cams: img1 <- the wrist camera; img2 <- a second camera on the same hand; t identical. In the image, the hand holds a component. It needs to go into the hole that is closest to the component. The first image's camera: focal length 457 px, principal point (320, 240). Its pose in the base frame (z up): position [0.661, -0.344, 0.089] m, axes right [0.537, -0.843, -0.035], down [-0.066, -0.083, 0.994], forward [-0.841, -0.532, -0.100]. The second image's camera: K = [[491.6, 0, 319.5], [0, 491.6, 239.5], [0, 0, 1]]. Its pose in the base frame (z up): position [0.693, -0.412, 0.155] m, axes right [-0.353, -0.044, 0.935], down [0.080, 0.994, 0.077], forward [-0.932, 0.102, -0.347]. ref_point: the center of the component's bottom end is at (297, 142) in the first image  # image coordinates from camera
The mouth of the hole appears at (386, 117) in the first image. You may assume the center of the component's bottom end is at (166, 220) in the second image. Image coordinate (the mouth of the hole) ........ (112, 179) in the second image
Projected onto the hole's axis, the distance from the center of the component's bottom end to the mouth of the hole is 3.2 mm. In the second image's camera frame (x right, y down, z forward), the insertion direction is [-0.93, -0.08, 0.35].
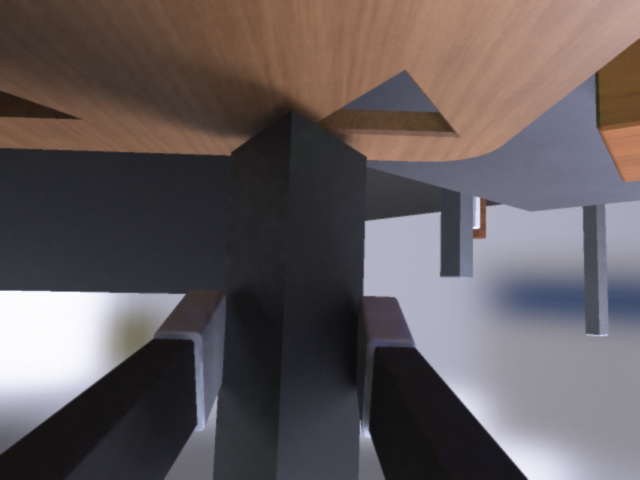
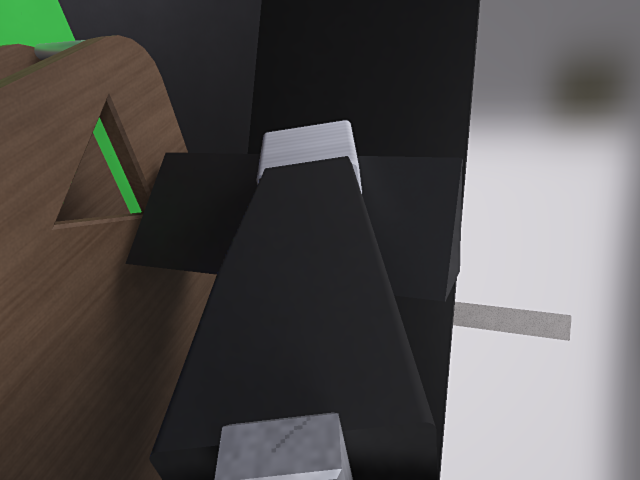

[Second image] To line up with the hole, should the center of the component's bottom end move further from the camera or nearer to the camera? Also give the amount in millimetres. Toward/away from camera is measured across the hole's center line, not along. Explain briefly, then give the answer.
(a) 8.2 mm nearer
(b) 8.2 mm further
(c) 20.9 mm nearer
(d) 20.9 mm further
The second image: tip at (166, 220), hole at (112, 179)
The first image: tip at (297, 142), hole at (386, 117)
Let g be the gap along the axis, d the offset away from the second image's camera, and s the offset downward in the second image
s ≈ 11.5 mm
In the second image it looks 16.4 mm out along the axis: 0.73 g + 0.69 d - 0.04 s = 16.4
In the first image it looks -22.8 mm across the axis (right is positive): -0.69 d - 0.73 s = -22.8
Solving: g = 3.4 mm, d = 20.9 mm
So: c

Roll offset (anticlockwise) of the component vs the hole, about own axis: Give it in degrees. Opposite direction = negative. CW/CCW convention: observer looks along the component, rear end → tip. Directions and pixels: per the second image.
0

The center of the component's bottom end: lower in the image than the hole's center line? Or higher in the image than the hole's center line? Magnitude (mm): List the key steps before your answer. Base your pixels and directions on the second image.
Tip at (166, 220), hole at (112, 179)
Gap along the axis ≈ 3.2 mm
Pushed straight in, it lands at (158, 220)
Its miss has a component of 37.2 px toward the bottom of the picture
Scale that way ≈ 3.24 px/mm
Offset = 37.2 / 3.24 = 11.5 mm
So: lower, 11.5 mm

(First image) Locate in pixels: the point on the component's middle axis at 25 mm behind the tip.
(293, 238)

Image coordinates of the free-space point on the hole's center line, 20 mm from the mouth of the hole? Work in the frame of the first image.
(385, 201)

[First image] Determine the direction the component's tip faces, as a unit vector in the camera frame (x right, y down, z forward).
[0.04, -0.99, 0.10]

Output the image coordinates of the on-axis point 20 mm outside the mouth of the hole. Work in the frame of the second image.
(169, 182)

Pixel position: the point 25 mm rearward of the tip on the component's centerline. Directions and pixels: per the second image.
(233, 226)

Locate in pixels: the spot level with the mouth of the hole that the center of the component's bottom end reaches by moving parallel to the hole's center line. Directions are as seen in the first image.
(297, 129)

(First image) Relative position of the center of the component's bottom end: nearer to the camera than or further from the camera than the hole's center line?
further
